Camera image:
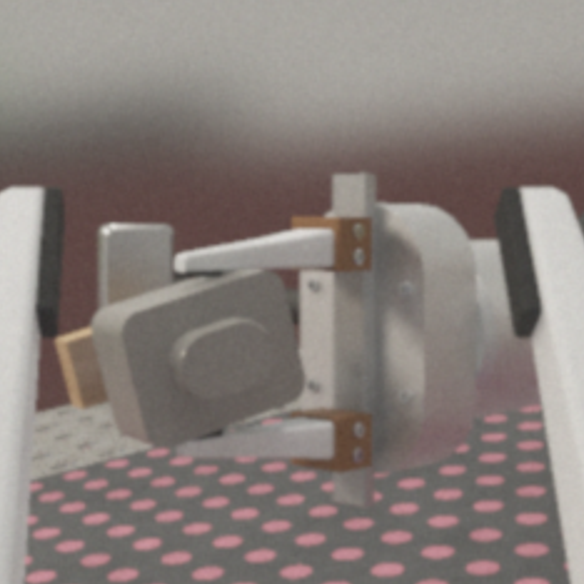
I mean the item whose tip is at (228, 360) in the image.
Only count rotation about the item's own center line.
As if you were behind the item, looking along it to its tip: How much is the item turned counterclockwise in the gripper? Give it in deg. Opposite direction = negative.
-15
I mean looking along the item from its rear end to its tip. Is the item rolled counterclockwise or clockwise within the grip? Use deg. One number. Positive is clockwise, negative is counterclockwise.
15
